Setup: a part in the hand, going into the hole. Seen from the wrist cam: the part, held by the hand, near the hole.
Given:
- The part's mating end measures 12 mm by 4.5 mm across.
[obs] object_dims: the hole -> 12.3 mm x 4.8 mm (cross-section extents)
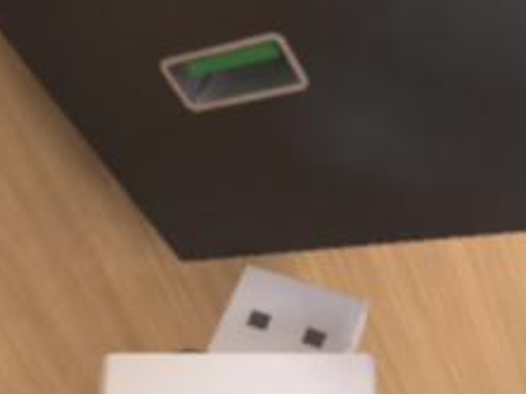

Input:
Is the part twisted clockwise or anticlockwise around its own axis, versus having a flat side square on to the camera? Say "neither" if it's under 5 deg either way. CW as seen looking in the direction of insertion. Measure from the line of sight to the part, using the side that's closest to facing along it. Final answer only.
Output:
anticlockwise
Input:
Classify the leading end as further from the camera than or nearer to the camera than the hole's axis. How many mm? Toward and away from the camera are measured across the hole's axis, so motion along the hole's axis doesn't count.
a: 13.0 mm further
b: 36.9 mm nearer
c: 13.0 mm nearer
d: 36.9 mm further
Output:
a
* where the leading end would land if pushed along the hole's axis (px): [334, 228]
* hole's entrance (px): [232, 74]
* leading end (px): [305, 295]
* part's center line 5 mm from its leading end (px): [288, 336]
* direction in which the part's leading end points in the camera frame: [0.36, -0.78, 0.50]
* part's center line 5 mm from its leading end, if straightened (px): [288, 336]
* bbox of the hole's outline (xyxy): [164, 37, 303, 106]
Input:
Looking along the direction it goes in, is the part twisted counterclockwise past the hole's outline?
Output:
No.
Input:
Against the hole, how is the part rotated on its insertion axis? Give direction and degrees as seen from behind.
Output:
Clockwise 32°
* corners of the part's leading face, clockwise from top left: [246, 262], [369, 300], [364, 327], [246, 289]
